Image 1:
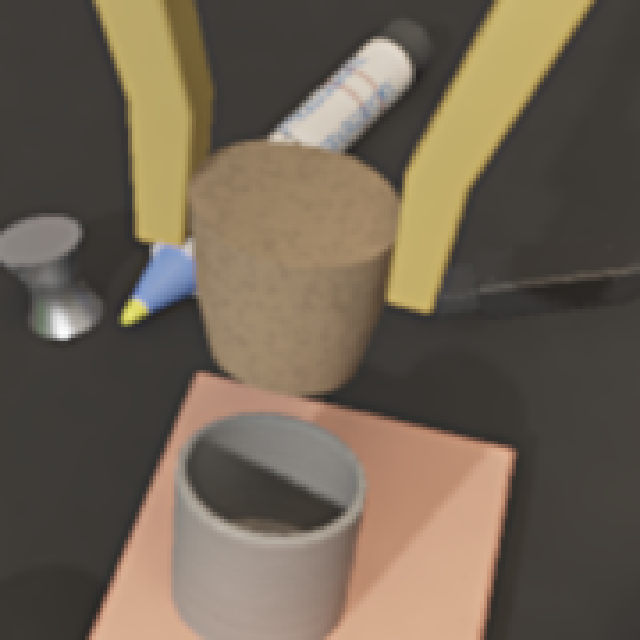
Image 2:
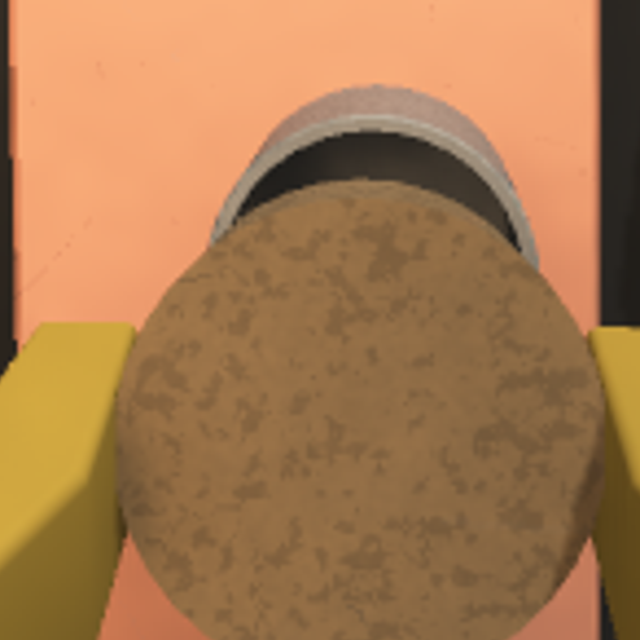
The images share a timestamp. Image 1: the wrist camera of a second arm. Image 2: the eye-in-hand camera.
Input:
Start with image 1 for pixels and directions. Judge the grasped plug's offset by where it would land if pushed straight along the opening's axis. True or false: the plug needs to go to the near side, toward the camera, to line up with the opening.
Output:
False

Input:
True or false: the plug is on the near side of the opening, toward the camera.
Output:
True

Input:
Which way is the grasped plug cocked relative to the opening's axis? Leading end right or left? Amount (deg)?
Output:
Right, 1.4°
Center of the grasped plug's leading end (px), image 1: (286, 346)
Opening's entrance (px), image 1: (273, 474)
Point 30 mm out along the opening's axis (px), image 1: (289, 333)
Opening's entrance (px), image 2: (371, 283)
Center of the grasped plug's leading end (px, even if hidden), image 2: (362, 337)
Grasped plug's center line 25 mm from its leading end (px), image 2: (360, 441)
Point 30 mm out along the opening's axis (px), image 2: (363, 370)
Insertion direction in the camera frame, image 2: [0.02, -0.07, 1.00]
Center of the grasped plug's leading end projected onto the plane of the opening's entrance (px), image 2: (370, 259)
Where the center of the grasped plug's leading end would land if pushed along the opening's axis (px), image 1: (270, 483)
